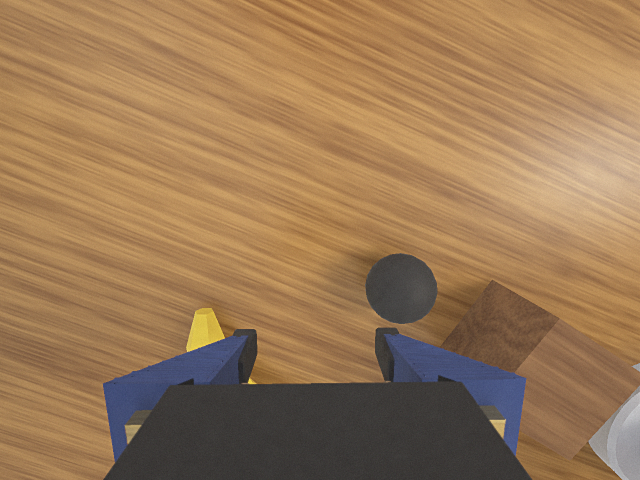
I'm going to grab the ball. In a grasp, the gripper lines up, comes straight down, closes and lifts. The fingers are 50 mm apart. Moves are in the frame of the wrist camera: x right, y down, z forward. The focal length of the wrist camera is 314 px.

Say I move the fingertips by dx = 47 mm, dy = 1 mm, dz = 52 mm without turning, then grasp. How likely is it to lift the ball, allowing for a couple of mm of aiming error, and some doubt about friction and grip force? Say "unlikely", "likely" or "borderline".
borderline

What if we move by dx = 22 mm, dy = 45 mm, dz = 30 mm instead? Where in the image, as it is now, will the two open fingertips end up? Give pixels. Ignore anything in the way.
(310, 409) and (406, 408)

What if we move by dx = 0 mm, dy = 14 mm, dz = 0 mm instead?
(257, 374) and (374, 373)
